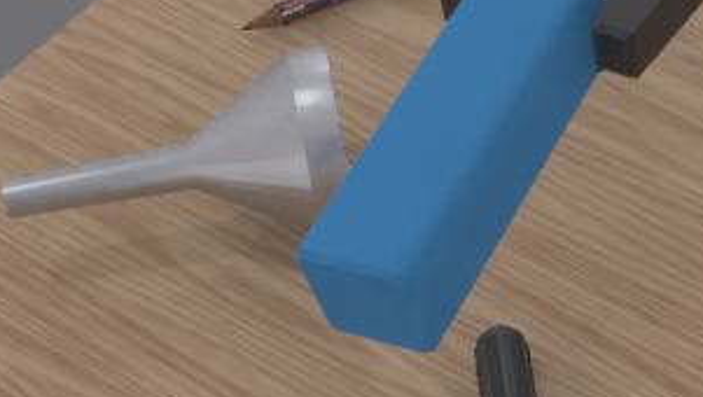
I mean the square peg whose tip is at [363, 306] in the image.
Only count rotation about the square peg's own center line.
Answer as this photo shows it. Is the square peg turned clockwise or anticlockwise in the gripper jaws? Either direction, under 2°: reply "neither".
Anticlockwise
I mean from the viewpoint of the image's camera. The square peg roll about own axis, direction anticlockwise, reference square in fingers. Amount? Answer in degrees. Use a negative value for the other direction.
+9
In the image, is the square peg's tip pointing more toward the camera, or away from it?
Toward
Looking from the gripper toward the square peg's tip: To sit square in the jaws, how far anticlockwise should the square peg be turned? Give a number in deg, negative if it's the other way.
+9
